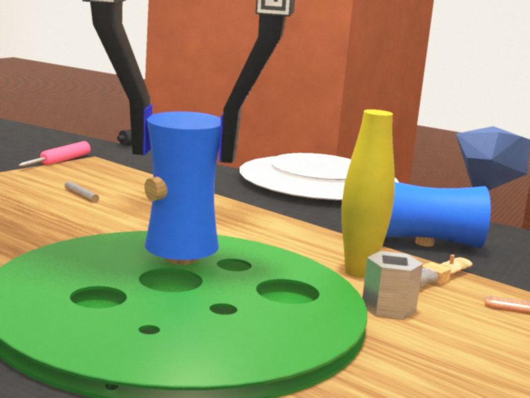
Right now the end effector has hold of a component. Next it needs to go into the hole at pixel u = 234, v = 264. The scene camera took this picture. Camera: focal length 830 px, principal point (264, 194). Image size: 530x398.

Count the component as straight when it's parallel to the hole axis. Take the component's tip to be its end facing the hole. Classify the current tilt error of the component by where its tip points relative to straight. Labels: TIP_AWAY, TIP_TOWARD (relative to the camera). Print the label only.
TIP_AWAY
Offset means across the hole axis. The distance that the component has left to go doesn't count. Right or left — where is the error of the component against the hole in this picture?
Left
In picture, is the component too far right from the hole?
No
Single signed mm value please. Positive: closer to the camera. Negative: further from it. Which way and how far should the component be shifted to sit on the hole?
3.6
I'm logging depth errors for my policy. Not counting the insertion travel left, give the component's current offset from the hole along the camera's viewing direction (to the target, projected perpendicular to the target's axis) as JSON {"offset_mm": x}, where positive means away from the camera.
{"offset_mm": 3.6}
